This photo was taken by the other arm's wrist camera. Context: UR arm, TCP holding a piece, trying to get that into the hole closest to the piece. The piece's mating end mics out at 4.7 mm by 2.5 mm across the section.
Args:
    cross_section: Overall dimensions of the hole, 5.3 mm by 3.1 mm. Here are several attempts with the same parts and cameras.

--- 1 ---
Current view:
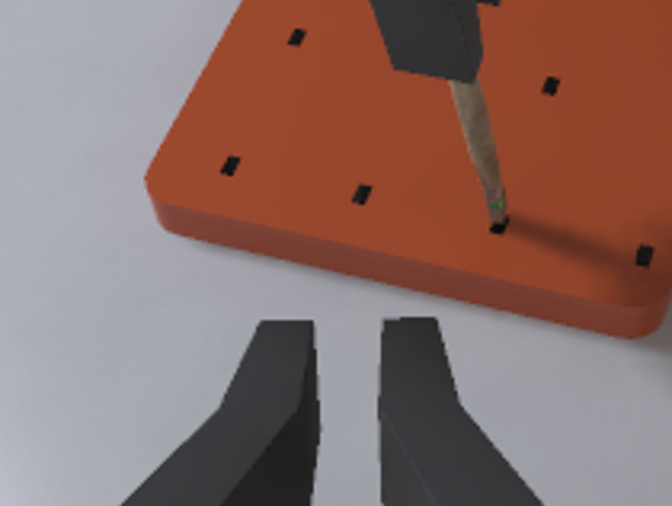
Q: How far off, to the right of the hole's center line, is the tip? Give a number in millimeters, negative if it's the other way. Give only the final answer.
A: +0.1
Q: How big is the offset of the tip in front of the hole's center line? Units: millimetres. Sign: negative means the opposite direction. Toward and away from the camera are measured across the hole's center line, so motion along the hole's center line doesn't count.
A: -1.2
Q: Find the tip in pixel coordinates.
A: (500, 214)
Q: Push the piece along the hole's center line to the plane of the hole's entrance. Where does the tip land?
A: (500, 219)
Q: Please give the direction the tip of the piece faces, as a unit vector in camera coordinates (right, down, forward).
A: [0.25, 0.55, 0.80]

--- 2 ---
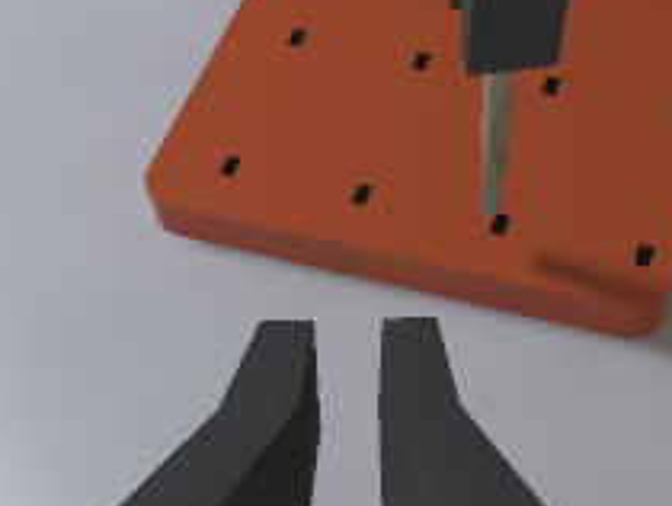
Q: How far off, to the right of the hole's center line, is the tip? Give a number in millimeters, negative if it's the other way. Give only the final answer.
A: -1.7
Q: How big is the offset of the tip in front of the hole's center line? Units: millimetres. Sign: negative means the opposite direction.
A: +5.6
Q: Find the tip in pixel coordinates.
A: (491, 208)
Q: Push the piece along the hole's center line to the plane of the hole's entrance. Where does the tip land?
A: (490, 245)
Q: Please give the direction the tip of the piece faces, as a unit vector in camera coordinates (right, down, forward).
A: [0.02, 0.51, 0.86]

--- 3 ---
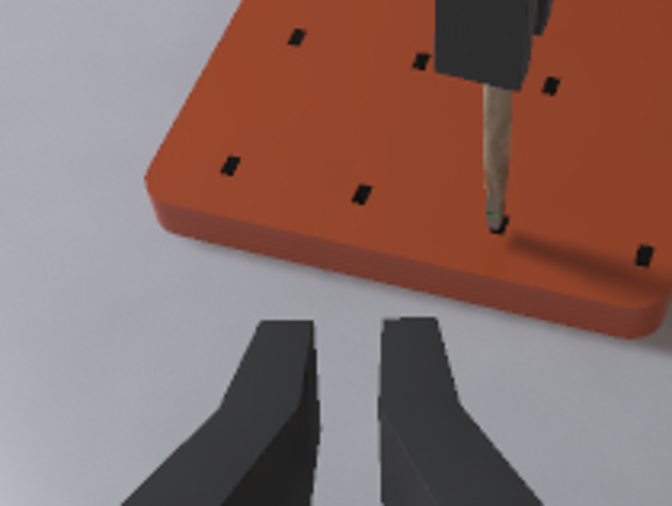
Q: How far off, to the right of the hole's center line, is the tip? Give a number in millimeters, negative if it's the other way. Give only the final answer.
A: -0.7
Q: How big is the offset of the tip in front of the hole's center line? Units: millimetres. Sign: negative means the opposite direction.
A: +2.8
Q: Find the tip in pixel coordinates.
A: (496, 220)
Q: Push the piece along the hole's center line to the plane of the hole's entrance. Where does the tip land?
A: (495, 234)
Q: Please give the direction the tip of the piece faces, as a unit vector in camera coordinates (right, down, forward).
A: [0.06, 0.52, 0.85]

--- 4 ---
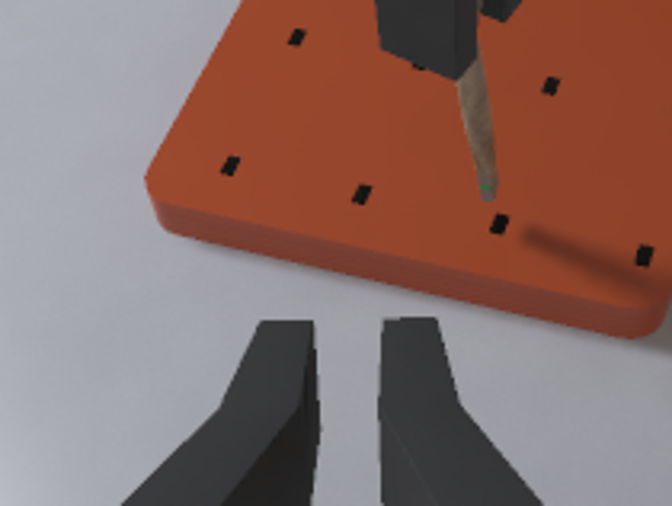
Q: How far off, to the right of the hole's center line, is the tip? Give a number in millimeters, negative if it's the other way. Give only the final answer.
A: -1.8
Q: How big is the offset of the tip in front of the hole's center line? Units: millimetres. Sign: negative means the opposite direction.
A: -0.6
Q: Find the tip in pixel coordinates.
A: (490, 192)
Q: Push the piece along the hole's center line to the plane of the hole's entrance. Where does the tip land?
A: (490, 222)
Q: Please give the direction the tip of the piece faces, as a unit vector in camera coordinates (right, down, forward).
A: [0.17, 0.46, 0.87]

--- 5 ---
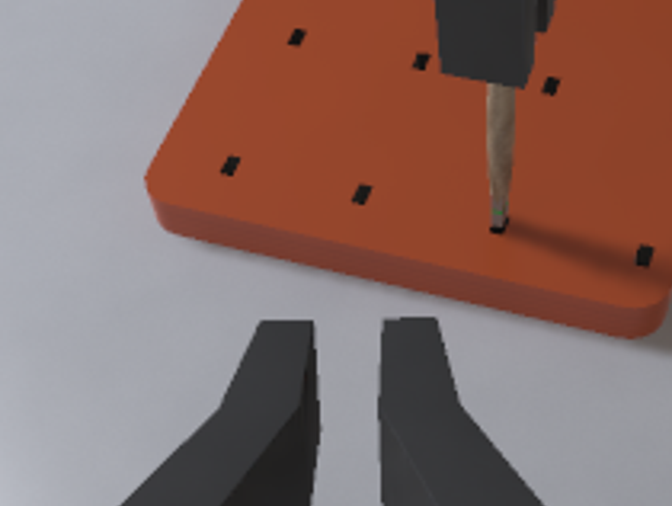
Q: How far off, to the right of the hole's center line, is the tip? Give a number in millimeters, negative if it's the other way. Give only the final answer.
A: 0.0
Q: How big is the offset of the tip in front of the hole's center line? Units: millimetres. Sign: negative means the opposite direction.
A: 0.0
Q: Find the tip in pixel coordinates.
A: (499, 218)
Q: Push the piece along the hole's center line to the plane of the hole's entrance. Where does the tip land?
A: (499, 224)
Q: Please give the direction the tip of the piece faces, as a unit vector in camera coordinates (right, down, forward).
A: [0.06, 0.52, 0.85]

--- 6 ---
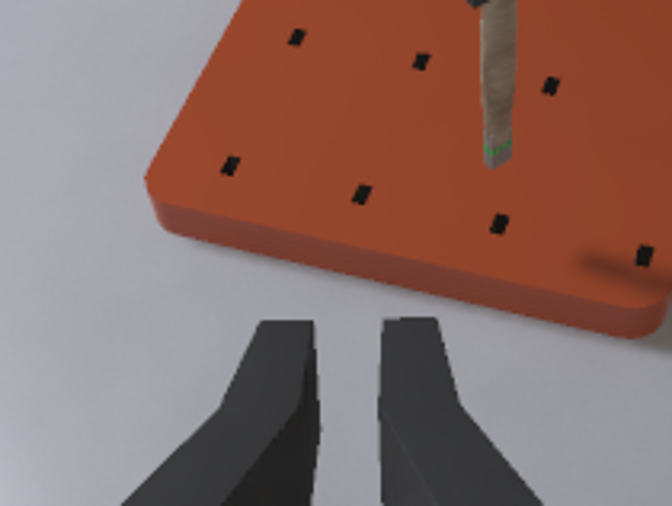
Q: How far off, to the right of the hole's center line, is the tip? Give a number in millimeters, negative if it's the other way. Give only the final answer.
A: -0.6
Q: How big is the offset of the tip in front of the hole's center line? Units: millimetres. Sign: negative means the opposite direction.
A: +1.7
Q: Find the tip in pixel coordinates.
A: (497, 161)
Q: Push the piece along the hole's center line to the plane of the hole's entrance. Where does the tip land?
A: (496, 231)
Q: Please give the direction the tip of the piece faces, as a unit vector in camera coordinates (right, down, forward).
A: [0.06, 0.52, 0.85]

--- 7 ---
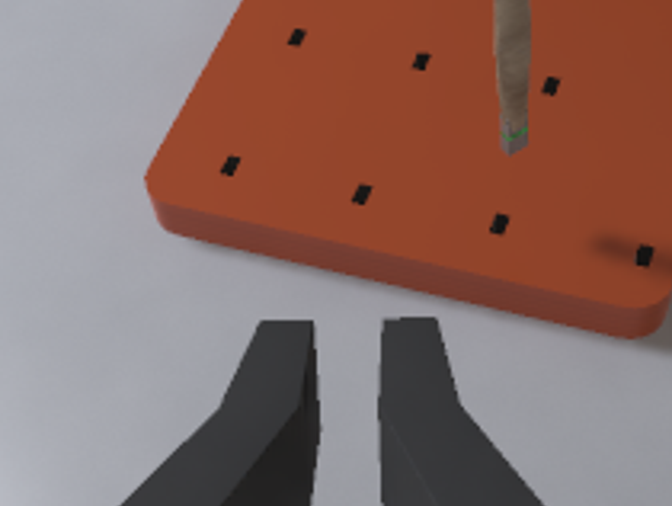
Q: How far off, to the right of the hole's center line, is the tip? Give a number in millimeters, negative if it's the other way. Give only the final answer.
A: +2.7
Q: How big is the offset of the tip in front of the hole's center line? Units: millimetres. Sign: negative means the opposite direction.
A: -2.2
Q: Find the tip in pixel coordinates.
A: (514, 147)
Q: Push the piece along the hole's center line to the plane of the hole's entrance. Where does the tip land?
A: (513, 215)
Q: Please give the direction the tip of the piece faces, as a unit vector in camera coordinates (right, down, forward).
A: [0.09, 0.53, 0.84]
